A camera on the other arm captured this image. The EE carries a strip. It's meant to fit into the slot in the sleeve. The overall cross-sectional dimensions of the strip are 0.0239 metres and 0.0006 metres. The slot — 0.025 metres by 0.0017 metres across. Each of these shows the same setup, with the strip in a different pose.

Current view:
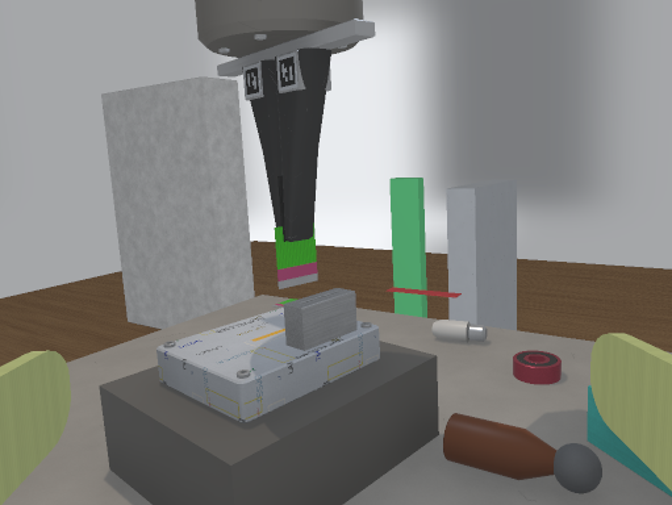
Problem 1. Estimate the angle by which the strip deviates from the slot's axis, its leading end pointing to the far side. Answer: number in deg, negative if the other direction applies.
0
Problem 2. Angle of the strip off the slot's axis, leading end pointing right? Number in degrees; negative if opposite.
0
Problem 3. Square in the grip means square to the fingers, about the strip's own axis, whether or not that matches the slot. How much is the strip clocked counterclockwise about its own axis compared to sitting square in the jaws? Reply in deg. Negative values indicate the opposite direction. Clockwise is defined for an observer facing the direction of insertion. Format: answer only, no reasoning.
0
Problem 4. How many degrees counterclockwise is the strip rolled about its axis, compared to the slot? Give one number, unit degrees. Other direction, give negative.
-7
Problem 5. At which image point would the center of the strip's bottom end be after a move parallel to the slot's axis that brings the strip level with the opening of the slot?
[299, 291]
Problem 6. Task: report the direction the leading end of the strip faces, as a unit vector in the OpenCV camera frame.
[0.05, 0.99, 0.15]

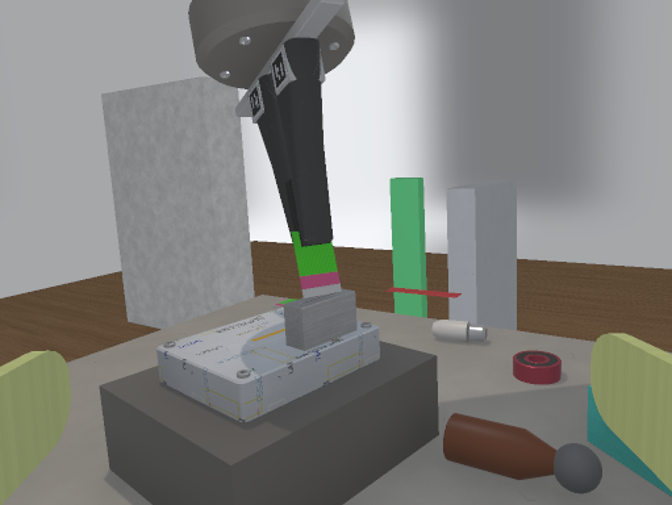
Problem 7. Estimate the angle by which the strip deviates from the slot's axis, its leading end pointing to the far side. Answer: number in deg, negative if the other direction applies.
-16
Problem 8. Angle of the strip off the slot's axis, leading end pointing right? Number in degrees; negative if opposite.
7
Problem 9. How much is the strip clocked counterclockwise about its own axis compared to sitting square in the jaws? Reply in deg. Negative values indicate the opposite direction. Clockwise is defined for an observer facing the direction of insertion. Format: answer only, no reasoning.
17
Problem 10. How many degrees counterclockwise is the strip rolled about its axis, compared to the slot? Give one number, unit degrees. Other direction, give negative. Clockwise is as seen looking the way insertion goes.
0
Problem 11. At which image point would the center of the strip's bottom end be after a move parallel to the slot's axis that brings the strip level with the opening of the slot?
[323, 303]
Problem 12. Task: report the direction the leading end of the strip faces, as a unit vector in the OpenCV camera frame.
[0.19, 0.98, -0.11]
